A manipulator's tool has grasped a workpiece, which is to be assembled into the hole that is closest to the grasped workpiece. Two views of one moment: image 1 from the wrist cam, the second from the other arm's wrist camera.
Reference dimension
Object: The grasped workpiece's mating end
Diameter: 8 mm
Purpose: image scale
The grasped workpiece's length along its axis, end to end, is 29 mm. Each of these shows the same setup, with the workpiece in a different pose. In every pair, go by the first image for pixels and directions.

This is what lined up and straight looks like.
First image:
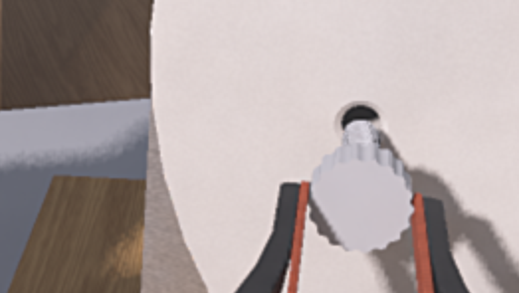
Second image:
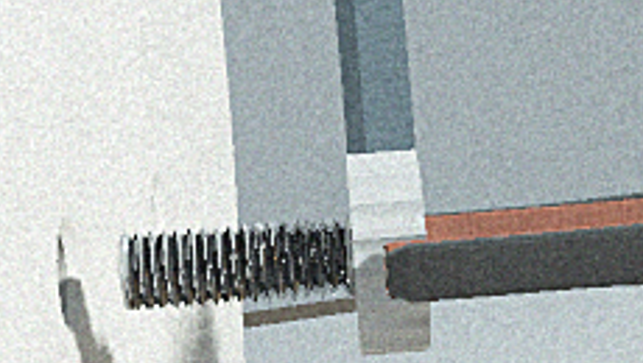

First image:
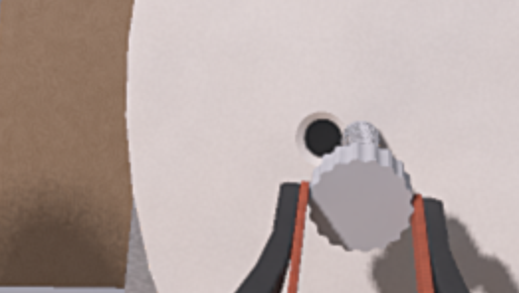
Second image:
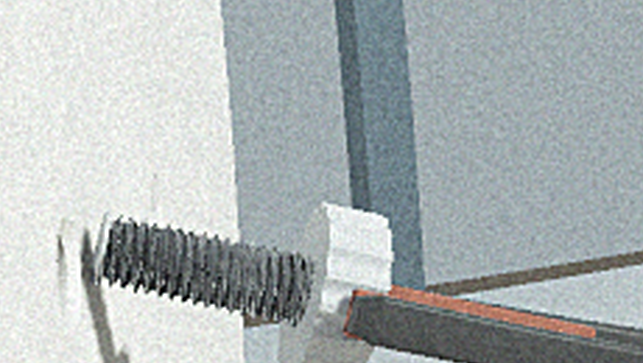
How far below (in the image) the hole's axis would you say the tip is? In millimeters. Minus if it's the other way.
-0.9

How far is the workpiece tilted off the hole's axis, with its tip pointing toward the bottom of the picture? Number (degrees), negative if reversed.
-19
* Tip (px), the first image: [360, 136]
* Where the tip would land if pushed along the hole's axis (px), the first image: [362, 136]
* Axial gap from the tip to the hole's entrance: 1.5 mm
